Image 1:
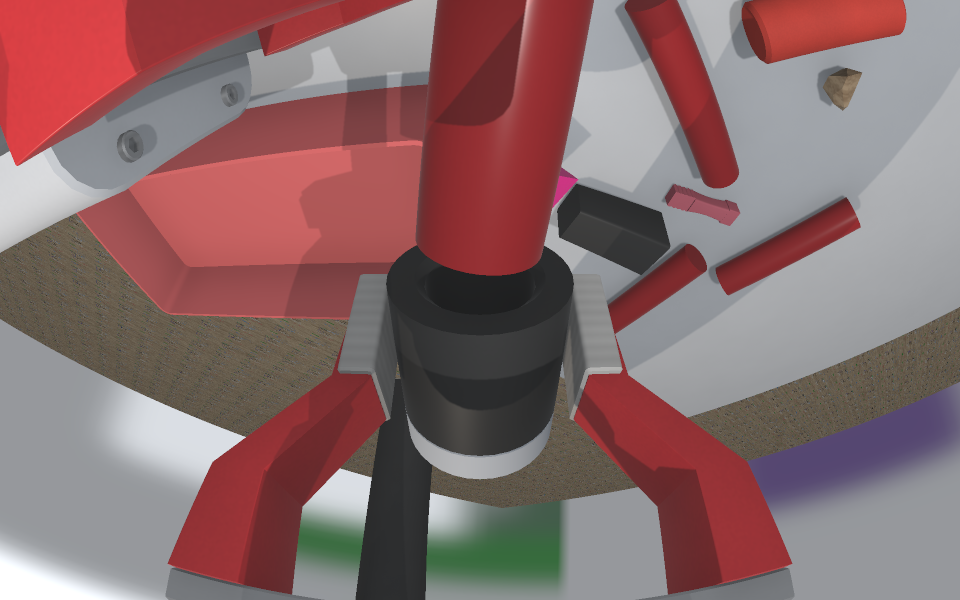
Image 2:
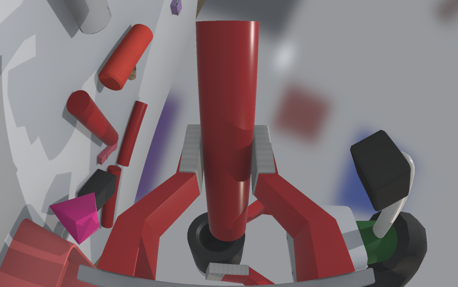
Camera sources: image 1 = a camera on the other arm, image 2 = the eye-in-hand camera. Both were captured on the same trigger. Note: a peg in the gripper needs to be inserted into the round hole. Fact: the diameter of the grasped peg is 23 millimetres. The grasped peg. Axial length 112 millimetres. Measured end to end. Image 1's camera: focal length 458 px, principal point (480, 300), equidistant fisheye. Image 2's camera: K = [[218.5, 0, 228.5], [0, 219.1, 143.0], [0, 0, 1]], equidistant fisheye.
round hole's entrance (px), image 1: (479, 274)
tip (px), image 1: (479, 240)
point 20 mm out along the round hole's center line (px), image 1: (479, 184)
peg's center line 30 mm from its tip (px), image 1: (504, 73)
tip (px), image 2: (227, 226)
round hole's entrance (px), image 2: (216, 234)
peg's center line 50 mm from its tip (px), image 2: (227, 162)
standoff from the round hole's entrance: 12 mm
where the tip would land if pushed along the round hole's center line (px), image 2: (227, 234)
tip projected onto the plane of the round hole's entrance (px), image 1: (479, 295)
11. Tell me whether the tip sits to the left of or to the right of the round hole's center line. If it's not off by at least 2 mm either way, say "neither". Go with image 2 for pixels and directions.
right
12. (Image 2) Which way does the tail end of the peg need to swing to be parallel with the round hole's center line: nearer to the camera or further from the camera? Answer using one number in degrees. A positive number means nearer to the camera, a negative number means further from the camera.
+7
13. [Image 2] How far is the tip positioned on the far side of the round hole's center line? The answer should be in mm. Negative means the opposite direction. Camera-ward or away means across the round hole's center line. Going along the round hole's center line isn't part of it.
0
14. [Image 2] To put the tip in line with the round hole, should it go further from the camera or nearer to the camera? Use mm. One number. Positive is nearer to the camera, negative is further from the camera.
0
